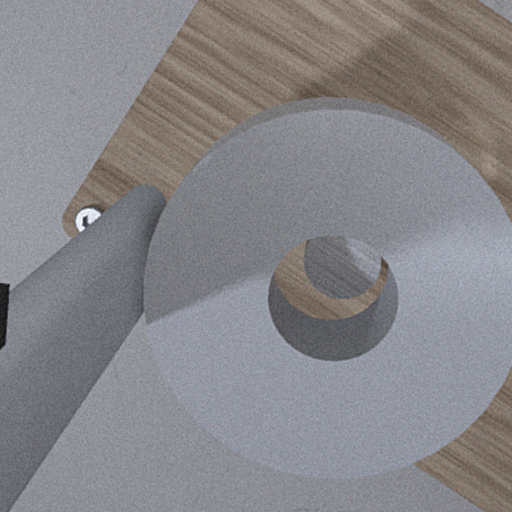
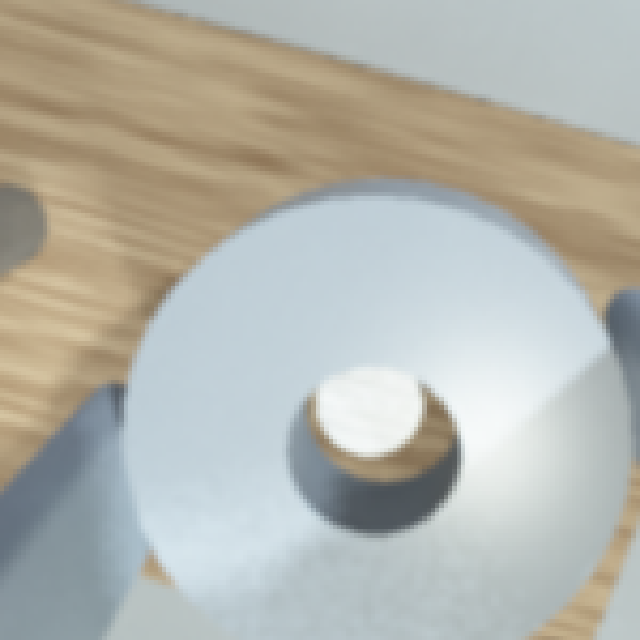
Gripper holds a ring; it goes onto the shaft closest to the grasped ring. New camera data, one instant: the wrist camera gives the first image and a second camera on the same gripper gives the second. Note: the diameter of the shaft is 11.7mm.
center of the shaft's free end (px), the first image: [342, 261]
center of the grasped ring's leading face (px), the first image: [330, 264]
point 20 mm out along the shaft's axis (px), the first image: [340, 304]
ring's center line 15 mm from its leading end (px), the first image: [332, 296]
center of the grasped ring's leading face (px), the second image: [384, 407]
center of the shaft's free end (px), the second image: [369, 404]
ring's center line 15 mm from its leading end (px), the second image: [375, 450]
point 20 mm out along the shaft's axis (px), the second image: [363, 461]
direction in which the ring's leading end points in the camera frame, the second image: [0.12, -0.13, 0.98]
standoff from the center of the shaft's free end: 2.2 mm
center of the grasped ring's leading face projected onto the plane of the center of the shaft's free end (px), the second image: [384, 402]
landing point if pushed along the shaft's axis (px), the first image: [331, 260]

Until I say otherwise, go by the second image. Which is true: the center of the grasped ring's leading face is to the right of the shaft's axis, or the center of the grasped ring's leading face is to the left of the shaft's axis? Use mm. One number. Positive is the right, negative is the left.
+1.6

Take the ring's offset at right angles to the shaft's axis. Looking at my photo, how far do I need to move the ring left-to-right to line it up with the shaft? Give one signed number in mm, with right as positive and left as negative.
-1.6 mm
